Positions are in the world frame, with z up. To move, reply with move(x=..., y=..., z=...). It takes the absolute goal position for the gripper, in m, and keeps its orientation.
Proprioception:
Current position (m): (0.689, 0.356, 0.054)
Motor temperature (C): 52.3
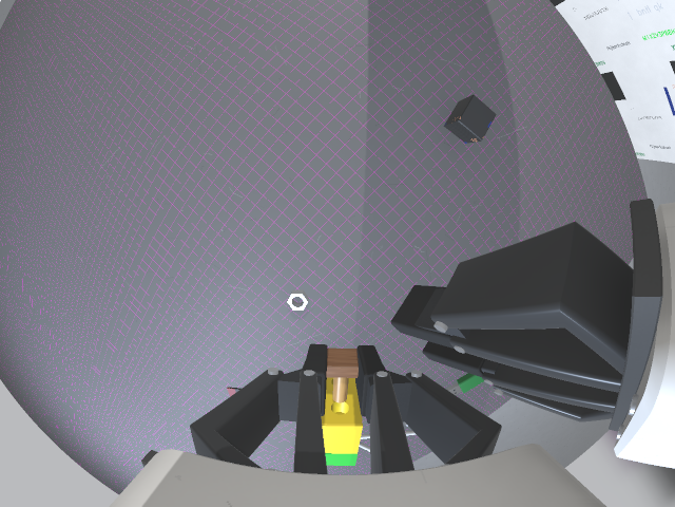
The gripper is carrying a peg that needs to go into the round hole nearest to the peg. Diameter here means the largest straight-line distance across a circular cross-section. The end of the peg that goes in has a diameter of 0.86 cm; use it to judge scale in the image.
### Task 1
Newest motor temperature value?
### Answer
52.3 C
